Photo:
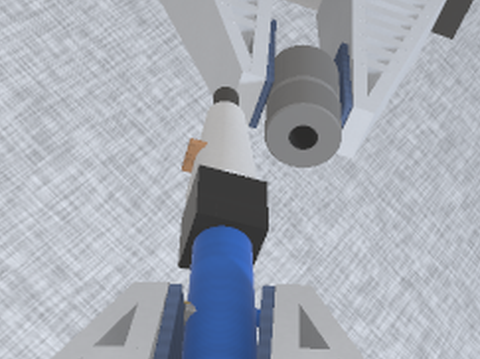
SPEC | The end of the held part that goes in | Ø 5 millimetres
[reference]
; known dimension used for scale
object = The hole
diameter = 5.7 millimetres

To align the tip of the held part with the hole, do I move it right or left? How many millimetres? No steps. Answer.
right, 15.6 mm

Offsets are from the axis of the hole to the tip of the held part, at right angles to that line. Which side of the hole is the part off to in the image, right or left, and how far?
Left, 15.6 mm

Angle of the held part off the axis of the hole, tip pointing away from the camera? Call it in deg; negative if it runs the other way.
+2

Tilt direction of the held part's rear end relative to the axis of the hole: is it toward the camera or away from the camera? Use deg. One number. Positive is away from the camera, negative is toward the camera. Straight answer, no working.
-2

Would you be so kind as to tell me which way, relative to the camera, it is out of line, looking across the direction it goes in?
Toward the camera

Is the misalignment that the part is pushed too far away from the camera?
No

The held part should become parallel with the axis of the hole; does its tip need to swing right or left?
right
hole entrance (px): [303, 137]
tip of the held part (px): [226, 96]
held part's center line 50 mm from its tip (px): [222, 271]
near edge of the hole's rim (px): [304, 125]
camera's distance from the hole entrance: 17.3 cm
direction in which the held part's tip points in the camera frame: [-0.06, -0.72, 0.69]
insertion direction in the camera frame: [-0.01, -0.74, 0.67]
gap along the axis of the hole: 0.3 mm
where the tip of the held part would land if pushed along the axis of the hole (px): [226, 95]
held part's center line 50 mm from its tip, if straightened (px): [206, 278]
